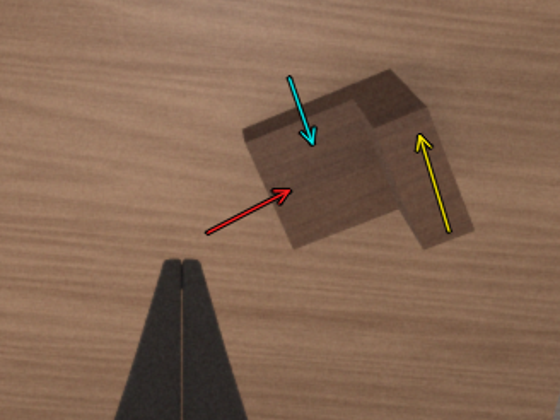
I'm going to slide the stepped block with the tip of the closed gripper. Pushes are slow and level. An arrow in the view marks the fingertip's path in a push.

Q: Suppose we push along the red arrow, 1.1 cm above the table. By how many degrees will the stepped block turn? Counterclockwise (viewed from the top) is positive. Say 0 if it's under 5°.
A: 0
